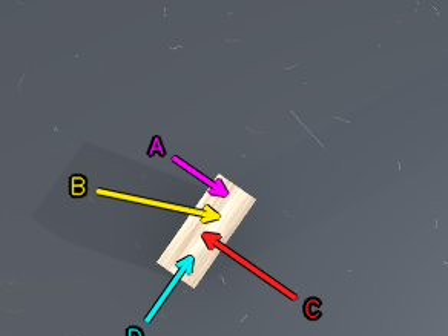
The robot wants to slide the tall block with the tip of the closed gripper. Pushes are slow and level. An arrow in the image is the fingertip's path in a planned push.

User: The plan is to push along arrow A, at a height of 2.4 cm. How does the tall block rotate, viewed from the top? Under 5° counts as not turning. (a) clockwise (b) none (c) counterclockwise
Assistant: a

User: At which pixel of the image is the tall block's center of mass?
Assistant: (205, 235)

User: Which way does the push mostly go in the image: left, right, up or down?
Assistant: right

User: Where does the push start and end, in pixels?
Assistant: From (174, 158) to (224, 193)
